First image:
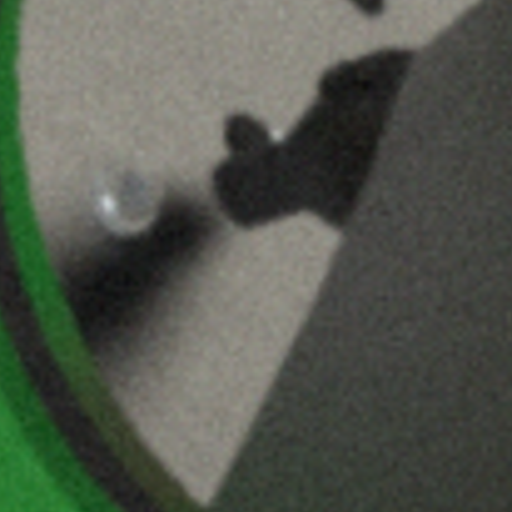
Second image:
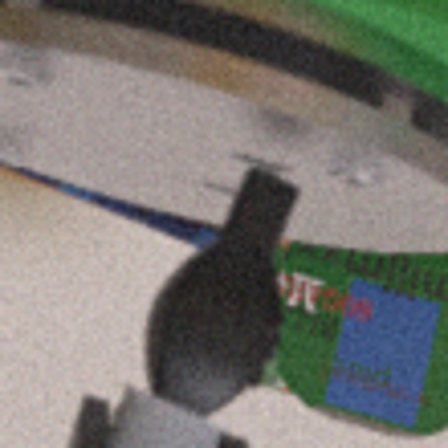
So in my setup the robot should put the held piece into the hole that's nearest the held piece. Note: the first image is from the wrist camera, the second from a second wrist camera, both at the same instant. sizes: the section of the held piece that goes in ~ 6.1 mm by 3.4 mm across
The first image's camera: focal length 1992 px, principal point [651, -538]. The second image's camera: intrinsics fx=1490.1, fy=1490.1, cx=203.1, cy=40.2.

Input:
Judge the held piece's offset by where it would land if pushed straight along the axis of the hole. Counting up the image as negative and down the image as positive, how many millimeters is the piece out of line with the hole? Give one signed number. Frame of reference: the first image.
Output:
+2 mm

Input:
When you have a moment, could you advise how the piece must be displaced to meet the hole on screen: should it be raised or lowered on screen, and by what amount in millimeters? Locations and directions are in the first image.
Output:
Raised, 2 mm

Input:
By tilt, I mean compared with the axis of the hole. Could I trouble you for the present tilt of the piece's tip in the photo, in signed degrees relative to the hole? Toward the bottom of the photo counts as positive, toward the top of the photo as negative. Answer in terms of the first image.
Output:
-8°

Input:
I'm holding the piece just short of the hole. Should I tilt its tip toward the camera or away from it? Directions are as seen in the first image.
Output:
Away from the camera.

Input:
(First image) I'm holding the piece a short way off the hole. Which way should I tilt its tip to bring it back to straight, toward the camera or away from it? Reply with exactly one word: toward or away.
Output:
away

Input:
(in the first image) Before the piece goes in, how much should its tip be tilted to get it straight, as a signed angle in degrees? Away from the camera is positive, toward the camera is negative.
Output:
+4°

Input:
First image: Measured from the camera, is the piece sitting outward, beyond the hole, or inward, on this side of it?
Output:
Inward
